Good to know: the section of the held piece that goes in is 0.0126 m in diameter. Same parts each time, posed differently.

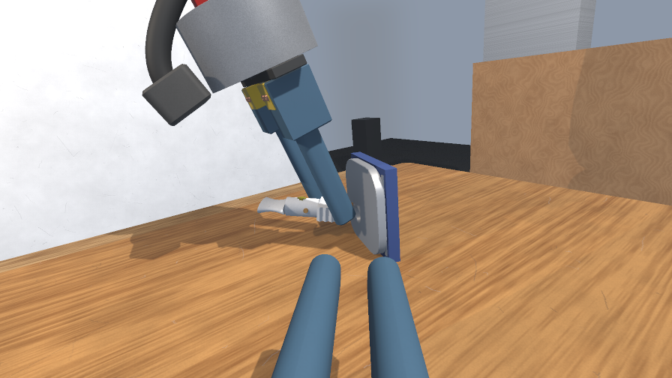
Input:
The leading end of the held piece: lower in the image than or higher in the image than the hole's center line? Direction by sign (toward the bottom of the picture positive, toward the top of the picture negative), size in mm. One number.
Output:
-4.6
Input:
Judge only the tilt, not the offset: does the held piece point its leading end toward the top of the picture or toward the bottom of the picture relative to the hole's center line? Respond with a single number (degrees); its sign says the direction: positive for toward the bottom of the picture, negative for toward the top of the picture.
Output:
14
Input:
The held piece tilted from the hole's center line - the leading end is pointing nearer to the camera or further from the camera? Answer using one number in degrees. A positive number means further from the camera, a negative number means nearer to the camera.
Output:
-17
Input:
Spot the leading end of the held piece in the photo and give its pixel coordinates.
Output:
[352, 210]

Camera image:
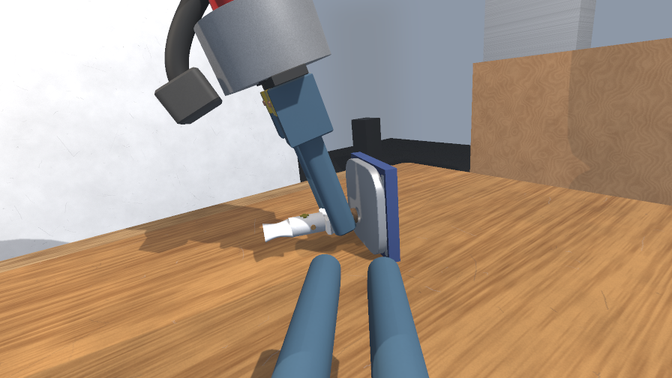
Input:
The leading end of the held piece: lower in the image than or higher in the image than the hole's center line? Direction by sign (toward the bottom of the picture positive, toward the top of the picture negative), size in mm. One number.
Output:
0.0
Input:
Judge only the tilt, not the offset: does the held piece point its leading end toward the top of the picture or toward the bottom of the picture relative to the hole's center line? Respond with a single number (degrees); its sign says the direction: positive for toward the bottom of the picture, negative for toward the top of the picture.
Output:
0
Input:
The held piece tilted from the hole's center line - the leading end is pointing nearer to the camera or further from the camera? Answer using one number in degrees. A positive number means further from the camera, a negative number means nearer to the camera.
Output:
0
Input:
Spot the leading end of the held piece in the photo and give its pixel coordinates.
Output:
[355, 215]

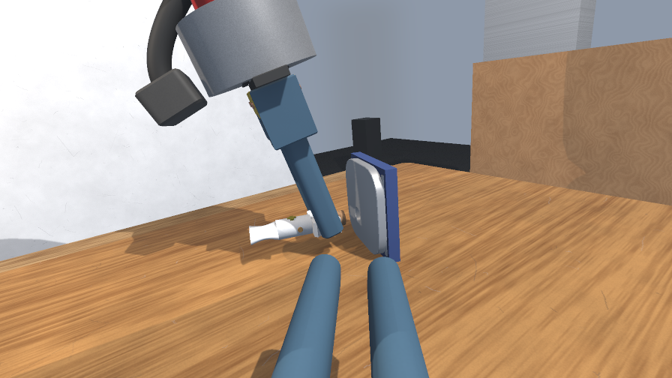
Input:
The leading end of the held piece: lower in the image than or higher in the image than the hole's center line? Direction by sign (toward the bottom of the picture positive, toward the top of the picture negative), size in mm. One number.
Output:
0.0
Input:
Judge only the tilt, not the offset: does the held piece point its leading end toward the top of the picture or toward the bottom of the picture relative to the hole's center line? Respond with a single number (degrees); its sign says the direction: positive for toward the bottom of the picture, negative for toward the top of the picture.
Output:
0
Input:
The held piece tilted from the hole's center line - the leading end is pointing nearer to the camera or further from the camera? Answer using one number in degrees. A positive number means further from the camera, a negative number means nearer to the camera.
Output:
0
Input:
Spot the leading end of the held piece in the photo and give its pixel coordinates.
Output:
[343, 217]

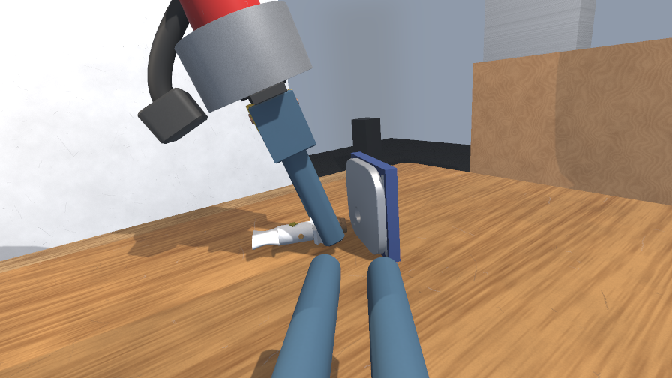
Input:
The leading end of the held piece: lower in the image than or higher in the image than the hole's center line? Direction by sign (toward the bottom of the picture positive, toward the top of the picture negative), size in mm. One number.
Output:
6.5
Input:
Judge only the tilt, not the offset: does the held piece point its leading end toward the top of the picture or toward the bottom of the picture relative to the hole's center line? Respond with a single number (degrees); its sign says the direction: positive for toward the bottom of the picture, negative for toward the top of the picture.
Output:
2
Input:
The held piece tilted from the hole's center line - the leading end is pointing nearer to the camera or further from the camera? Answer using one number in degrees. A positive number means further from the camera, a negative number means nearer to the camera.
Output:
-5
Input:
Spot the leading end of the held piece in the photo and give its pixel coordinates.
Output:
[345, 225]

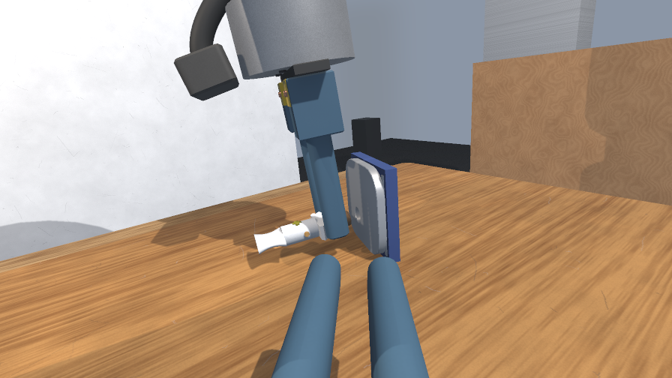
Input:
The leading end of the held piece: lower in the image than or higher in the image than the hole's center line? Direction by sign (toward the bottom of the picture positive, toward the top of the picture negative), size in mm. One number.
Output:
1.0
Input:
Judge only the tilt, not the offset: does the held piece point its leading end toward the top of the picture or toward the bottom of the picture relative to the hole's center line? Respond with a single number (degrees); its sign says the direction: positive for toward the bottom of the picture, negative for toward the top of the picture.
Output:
-5
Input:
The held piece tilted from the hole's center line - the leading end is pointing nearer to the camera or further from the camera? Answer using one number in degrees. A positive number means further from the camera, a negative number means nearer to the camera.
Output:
2
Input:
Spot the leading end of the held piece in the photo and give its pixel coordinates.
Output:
[348, 217]

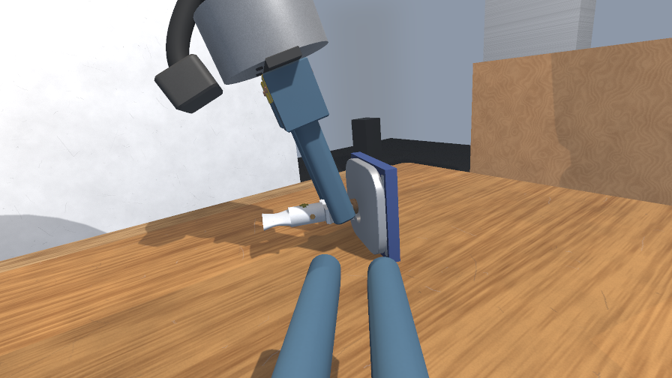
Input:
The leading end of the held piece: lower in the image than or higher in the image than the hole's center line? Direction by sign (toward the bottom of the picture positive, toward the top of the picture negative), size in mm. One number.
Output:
-7.4
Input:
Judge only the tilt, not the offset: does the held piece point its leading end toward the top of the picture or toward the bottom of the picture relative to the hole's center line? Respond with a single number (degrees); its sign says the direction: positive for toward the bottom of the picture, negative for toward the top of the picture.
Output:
1
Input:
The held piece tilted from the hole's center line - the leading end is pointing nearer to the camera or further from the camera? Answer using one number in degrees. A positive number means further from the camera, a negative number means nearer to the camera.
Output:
-2
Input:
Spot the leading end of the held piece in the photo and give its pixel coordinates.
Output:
[356, 205]

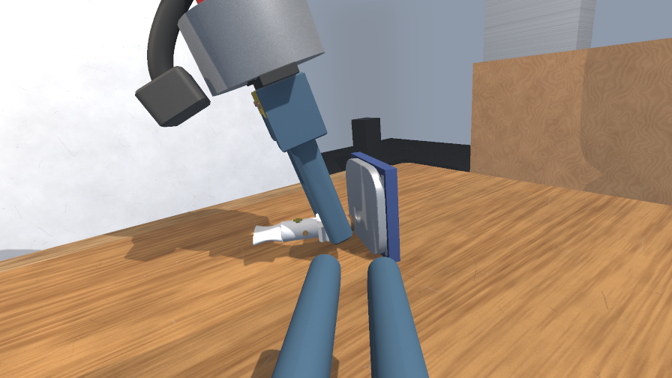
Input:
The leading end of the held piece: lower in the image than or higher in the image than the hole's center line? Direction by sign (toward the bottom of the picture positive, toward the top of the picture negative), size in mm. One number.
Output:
5.5
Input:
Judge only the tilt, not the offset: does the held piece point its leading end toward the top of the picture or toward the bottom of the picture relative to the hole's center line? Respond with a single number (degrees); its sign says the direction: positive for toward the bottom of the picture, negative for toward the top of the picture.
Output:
4
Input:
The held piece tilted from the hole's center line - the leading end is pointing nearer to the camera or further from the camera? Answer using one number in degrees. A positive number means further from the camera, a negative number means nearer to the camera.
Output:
-8
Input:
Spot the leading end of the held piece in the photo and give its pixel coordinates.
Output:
[353, 222]

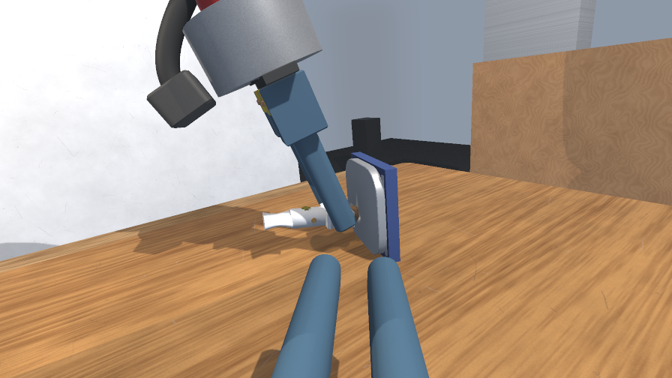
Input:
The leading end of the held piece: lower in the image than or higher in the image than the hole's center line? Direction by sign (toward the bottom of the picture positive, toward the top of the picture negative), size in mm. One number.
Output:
-1.6
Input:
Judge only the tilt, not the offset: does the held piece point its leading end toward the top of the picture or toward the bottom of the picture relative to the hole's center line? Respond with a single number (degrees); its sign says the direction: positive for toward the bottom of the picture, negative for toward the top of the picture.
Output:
5
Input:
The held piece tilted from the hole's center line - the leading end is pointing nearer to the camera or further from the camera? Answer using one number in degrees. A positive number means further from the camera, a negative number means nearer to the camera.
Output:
2
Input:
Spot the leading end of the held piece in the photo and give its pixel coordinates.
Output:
[356, 213]
